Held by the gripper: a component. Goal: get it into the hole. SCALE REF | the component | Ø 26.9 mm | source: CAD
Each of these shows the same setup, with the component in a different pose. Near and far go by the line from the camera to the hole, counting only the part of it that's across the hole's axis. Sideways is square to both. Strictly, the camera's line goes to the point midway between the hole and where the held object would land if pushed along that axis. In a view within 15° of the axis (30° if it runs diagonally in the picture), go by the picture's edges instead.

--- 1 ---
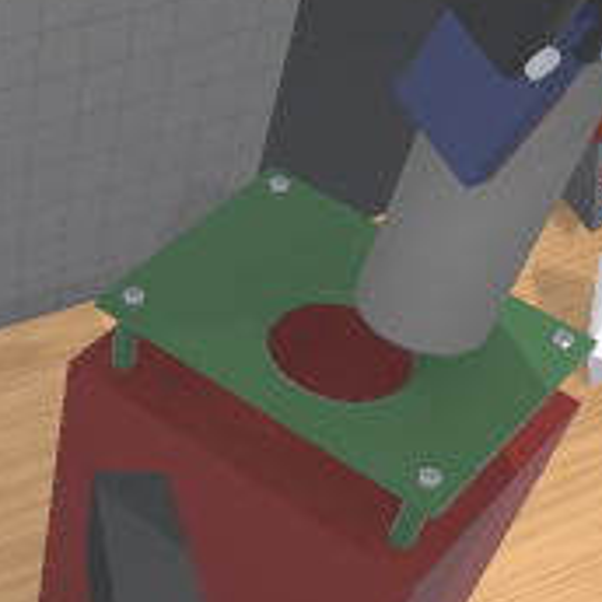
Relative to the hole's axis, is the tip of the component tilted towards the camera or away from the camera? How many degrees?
towards, 4 degrees
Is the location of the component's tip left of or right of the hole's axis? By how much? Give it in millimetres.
right, 12.0 mm
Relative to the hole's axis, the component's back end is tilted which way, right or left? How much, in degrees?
right, 2 degrees
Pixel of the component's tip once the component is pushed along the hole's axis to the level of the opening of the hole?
(403, 353)

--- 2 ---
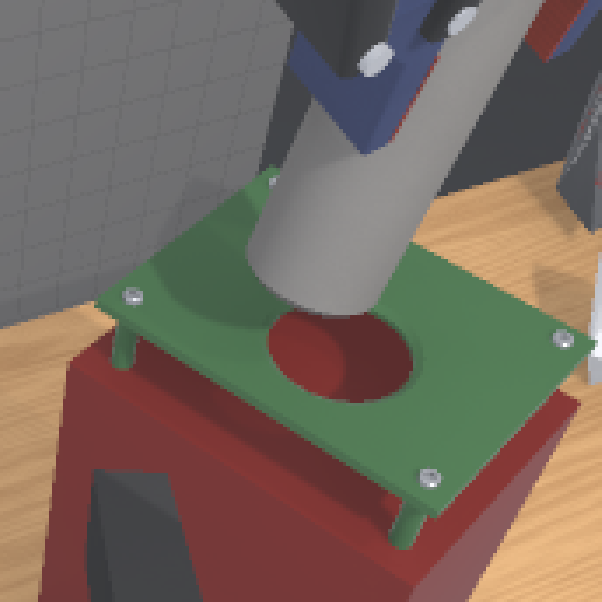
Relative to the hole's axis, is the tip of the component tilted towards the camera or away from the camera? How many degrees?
towards, 10 degrees
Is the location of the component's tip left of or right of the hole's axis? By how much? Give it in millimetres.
left, 10.2 mm
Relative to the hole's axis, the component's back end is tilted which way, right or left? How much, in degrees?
right, 9 degrees
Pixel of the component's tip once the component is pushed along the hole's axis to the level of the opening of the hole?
(288, 346)

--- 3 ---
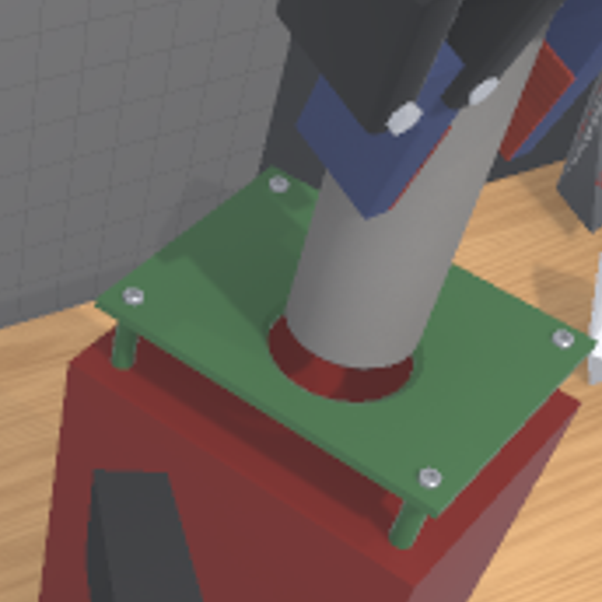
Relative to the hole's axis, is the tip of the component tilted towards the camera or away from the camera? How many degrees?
0 degrees
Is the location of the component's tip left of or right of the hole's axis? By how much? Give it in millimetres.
right, 0.4 mm
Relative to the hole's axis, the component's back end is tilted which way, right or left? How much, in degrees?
0 degrees
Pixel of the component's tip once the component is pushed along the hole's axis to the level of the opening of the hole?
(344, 345)

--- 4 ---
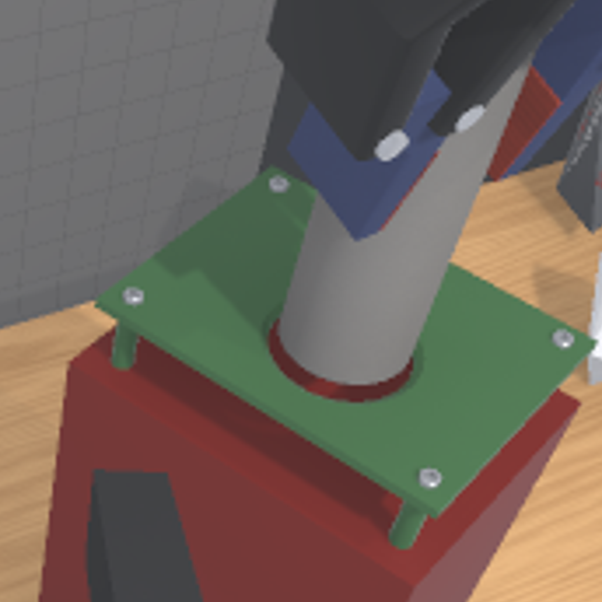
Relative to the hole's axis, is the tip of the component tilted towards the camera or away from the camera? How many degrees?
0 degrees
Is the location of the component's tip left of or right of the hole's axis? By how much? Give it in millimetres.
0.0 mm
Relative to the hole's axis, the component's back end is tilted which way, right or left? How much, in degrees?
0 degrees
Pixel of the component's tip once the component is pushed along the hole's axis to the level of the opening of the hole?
(342, 345)

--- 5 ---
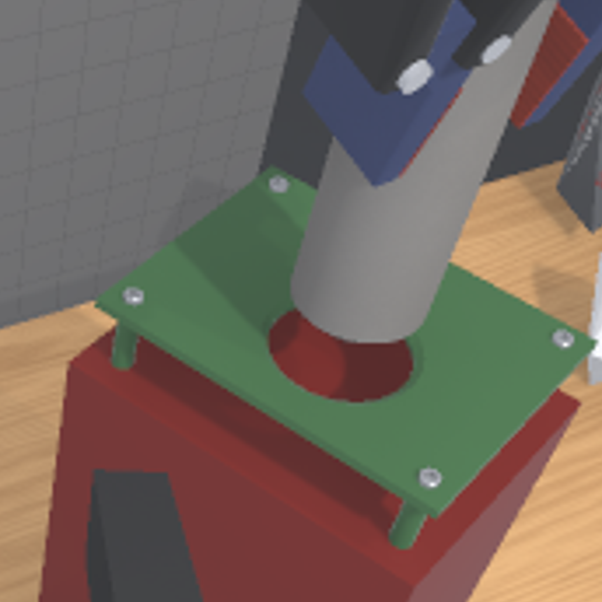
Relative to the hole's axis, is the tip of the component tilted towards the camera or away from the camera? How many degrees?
0 degrees
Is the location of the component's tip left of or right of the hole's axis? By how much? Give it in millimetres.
left, 0.1 mm
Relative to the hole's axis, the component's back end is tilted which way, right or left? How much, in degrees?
0 degrees
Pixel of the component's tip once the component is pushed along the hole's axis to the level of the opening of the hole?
(341, 344)

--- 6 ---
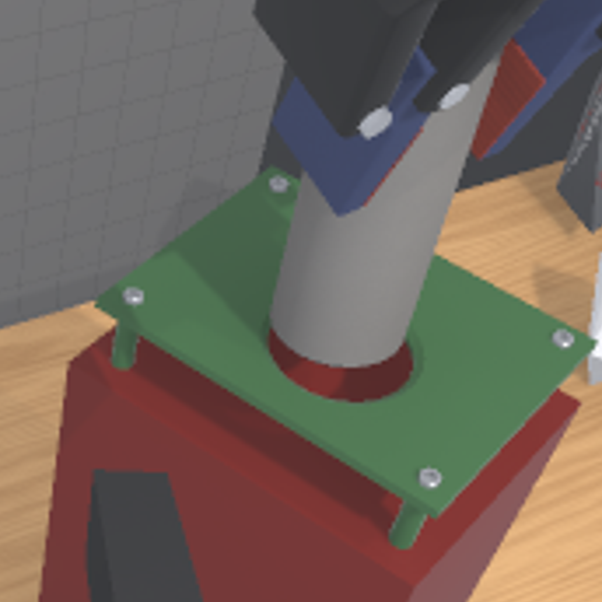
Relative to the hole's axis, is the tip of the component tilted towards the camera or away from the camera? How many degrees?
towards, 2 degrees
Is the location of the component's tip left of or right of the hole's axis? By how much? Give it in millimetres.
left, 2.4 mm
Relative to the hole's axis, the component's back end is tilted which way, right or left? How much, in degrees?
left, 2 degrees
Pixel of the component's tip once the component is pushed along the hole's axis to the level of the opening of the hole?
(331, 339)

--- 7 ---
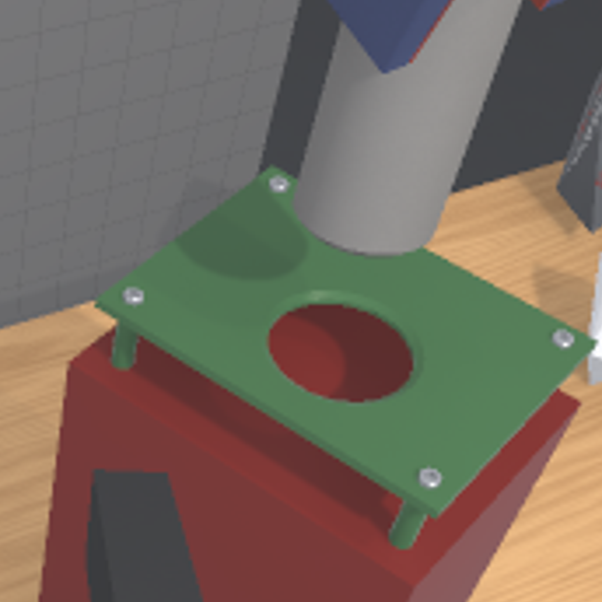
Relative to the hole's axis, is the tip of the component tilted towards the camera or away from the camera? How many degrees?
towards, 6 degrees
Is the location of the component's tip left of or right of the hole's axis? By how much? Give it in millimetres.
left, 4.2 mm
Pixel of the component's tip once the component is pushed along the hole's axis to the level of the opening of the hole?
(325, 328)

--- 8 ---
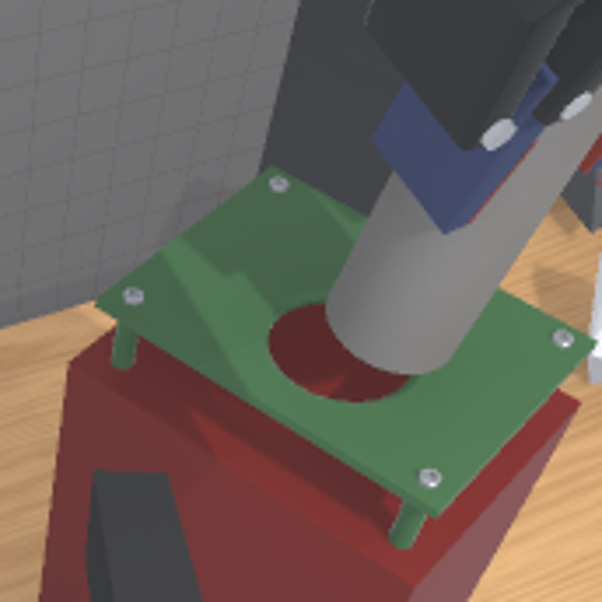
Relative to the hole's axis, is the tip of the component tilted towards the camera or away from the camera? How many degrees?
away, 1 degree
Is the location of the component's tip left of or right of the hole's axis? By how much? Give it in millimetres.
right, 7.3 mm
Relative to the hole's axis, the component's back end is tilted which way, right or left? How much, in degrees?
right, 8 degrees
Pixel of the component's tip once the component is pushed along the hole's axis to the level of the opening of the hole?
(378, 351)
